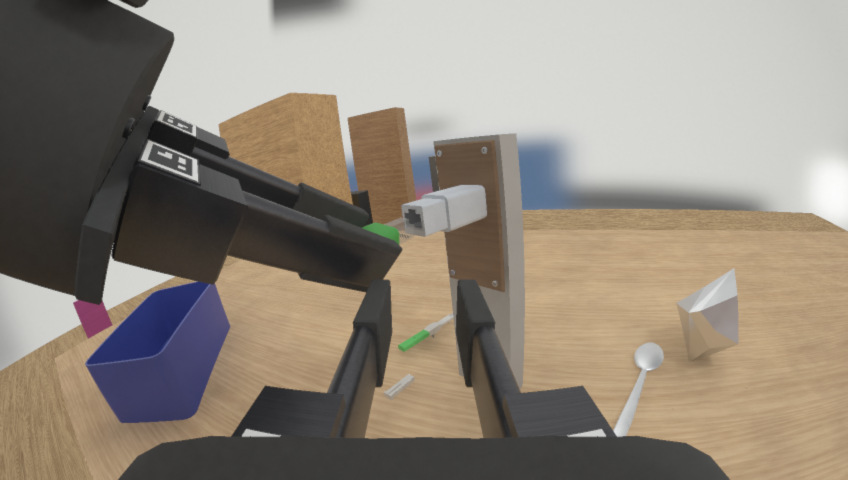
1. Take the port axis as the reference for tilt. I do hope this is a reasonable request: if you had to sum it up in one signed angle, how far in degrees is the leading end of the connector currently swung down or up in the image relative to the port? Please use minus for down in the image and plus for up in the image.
+3.1°
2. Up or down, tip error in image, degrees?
Up 3.1°
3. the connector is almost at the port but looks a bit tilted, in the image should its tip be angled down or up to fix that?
its tip should be angled down.
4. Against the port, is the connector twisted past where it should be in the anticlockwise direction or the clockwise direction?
clockwise
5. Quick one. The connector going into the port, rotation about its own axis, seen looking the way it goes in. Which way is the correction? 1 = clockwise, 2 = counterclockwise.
2
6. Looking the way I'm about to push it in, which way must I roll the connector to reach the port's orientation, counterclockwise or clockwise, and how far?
Counterclockwise, 9.6°.
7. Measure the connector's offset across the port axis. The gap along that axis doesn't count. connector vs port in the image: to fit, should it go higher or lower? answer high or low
high
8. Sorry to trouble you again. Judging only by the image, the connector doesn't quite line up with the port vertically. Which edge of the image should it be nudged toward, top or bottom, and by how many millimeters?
Top, 3 mm
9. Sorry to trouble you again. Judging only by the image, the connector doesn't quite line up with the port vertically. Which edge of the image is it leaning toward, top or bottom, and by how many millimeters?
Bottom, 3 mm
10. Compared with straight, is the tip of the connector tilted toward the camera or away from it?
The tip is tilted 11.9° away from the camera.
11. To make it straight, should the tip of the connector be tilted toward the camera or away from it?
The tip should be tilted 11.9° toward the camera.
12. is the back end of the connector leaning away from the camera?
no
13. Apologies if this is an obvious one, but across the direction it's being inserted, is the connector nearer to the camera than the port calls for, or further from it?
further
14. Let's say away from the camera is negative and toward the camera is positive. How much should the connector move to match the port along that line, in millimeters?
+3 mm
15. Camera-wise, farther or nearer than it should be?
Farther
